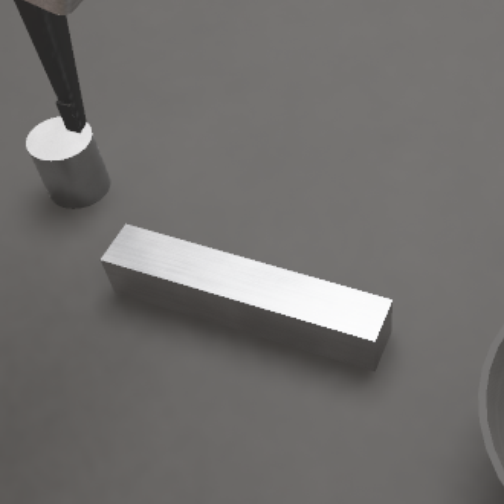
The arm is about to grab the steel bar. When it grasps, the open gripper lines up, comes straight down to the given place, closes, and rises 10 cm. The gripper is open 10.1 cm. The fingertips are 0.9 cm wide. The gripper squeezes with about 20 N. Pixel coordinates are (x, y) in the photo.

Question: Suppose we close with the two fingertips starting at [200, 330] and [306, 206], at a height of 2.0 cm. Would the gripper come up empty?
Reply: No
